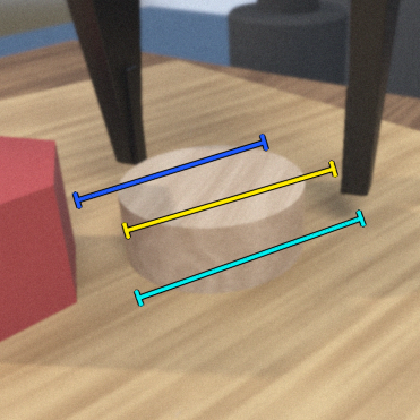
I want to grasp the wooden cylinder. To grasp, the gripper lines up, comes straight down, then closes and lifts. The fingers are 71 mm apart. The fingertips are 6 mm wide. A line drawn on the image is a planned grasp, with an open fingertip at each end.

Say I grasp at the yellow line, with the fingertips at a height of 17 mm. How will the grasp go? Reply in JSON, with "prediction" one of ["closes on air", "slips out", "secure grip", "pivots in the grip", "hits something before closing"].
{"prediction": "secure grip"}
